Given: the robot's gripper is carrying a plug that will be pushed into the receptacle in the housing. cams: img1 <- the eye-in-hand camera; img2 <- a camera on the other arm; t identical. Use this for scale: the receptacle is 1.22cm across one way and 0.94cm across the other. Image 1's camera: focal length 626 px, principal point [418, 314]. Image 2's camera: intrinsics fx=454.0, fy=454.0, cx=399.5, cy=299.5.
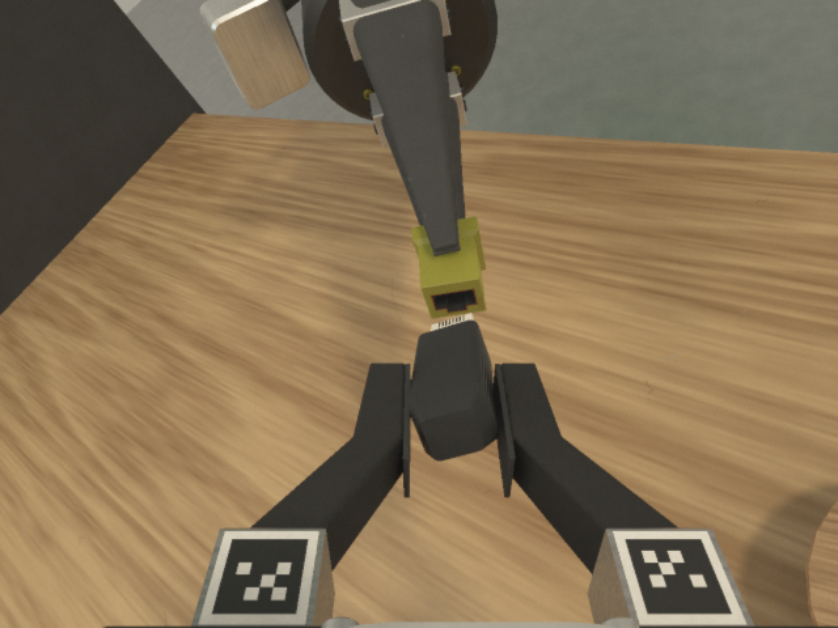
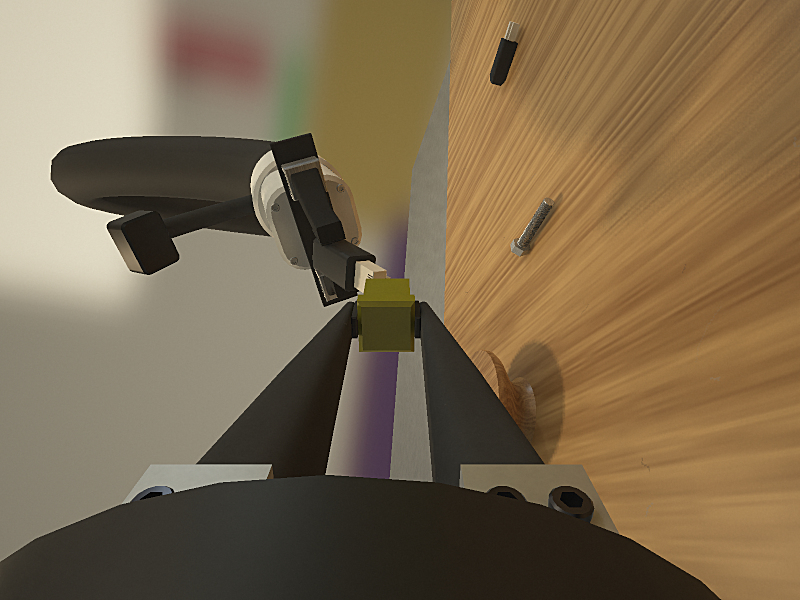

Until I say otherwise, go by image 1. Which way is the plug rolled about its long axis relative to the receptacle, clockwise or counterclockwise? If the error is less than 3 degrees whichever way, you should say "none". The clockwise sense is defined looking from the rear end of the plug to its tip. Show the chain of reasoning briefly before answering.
Across its tip, its midline runs from [435, 334] to [475, 323]
Matched to the receptacle, that would run from [434, 332] to [475, 325]
So it's rolled about 8° counterclockwise
So: counterclockwise
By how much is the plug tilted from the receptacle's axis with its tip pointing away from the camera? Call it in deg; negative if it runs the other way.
34
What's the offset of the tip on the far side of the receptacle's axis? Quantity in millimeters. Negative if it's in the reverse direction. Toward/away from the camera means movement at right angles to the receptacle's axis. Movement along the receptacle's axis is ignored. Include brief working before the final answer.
Image 1: tip at [455, 329], receptacle at [454, 299]
Image 2: tip at [379, 284], receptacle at [387, 298]
Let g be the gap along the axis, d the offset away from image 1's camera, and s the offset to the right in image 1
s ≈ -0.5 mm
In image 1 it looks 8.1 mm out along the axis: 0.8 g + 0.6 d = 8.1
In image 2 it looks -4.0 mm across the axis (right is positive): 0.99 d + 0.17 s = -4.0
Solving: g = 13.1 mm, d = -4.0 mm
So: -4.0
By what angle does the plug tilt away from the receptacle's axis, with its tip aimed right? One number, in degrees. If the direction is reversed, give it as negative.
2
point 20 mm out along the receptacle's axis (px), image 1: [459, 357]
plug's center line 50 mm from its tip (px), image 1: [452, 421]
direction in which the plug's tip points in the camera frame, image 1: [0.06, -0.36, 0.93]
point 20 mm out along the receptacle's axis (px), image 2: [389, 278]
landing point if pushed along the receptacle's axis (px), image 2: [377, 298]
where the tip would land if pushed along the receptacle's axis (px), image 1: [452, 291]
